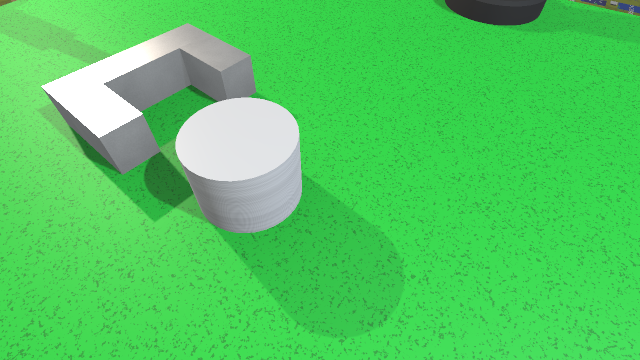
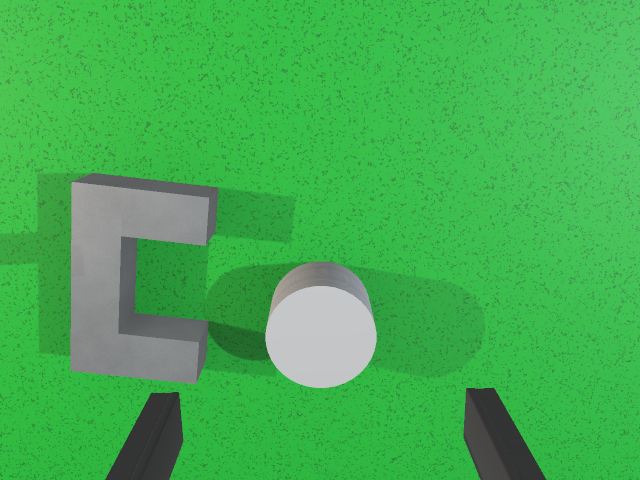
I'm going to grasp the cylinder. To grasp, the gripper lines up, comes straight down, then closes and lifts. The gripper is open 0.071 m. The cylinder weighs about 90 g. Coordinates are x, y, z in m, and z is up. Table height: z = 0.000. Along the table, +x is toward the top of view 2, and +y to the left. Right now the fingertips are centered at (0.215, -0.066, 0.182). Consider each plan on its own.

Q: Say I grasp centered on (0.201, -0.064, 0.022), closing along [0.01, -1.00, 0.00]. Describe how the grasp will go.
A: It slips out as the fingers close.

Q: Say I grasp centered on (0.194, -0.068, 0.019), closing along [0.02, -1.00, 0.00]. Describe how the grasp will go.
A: A finger catches its edge, and pushes it aside.

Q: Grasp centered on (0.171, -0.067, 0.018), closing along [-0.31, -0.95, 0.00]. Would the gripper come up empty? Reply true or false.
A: false

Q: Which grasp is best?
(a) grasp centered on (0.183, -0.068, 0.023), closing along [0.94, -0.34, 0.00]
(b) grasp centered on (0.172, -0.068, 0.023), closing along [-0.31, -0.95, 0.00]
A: (b)

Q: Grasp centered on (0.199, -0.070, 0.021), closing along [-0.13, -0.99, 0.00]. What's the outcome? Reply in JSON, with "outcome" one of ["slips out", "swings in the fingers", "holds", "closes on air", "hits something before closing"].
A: {"outcome": "slips out"}
